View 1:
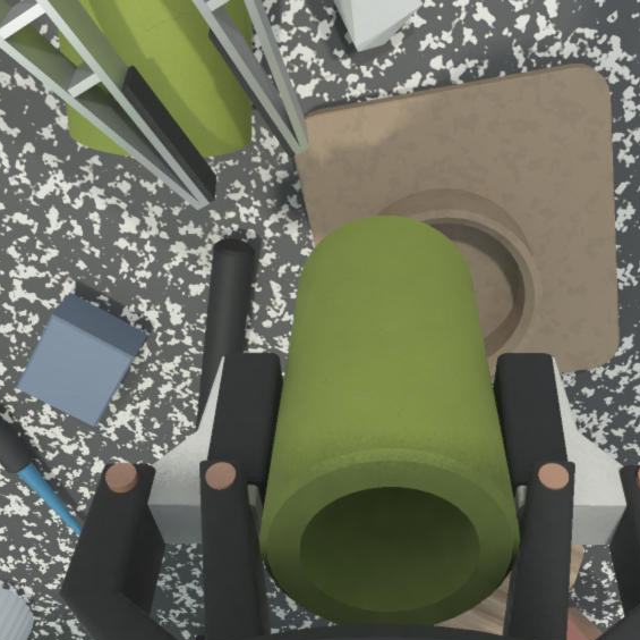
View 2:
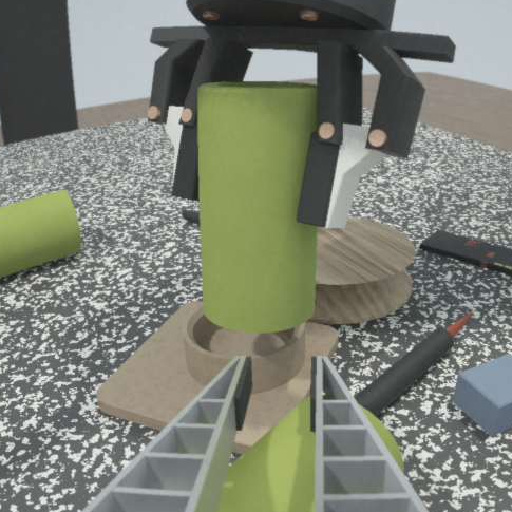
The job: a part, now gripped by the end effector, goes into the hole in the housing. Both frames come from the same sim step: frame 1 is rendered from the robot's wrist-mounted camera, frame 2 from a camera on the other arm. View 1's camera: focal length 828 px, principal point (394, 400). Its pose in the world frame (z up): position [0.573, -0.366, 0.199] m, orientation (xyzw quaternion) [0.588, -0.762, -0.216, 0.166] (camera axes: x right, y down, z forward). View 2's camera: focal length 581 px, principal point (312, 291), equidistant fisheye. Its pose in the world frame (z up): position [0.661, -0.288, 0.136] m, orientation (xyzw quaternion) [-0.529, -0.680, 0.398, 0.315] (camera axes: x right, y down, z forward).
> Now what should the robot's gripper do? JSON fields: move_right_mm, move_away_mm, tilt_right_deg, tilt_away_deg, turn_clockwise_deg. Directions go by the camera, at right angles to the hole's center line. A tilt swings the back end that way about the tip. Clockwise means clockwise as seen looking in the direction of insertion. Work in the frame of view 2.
{"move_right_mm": -5.8, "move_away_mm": 15.4, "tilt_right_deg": -2, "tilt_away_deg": -5, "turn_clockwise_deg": 0}
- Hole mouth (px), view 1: (444, 304)
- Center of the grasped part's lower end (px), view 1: (385, 297)
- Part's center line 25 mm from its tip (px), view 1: (386, 363)
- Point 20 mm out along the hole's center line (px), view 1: (449, 343)
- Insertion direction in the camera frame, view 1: [0.00, -0.52, 0.85]
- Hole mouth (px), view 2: (243, 323)
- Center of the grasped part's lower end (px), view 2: (258, 306)
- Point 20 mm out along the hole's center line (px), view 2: (240, 275)
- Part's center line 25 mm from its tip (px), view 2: (258, 236)
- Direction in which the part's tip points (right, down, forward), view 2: [-0.04, 0.91, 0.40]
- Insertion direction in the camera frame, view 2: [-0.01, 0.87, 0.48]
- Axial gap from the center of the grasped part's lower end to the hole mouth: 16 mm
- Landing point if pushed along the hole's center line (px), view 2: (260, 345)
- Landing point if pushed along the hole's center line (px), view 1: (386, 268)

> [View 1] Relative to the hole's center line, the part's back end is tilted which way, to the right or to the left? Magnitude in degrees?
1° right
